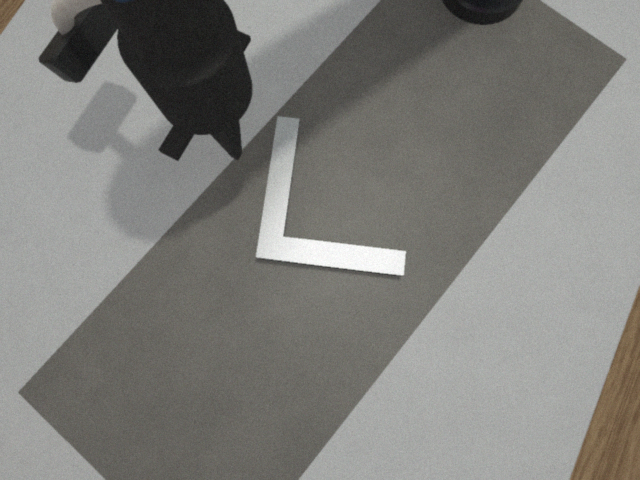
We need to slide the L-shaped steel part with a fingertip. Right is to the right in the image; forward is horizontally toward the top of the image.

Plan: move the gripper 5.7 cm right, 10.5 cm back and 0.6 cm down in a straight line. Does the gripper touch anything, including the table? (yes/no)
yes
